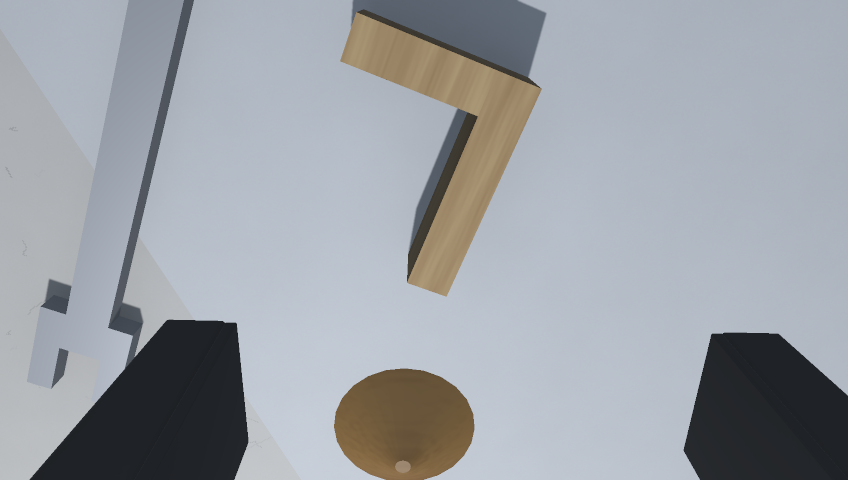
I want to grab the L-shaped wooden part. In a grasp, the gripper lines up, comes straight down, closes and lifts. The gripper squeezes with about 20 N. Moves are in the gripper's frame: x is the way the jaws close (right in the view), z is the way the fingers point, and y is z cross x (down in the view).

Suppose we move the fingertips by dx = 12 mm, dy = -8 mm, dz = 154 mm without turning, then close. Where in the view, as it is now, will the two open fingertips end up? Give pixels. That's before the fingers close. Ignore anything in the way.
(377, 132) and (567, 137)

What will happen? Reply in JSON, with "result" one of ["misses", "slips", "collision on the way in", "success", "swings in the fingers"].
{"result": "success"}

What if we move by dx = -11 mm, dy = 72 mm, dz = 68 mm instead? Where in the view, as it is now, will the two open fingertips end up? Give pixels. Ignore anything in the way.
(286, 446) and (526, 451)

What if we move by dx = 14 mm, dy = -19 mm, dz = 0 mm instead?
(326, 280) and (812, 291)

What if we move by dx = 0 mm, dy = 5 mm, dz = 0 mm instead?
(246, 410) and (689, 419)

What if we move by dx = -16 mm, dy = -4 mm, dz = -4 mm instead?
(130, 378) and (609, 388)
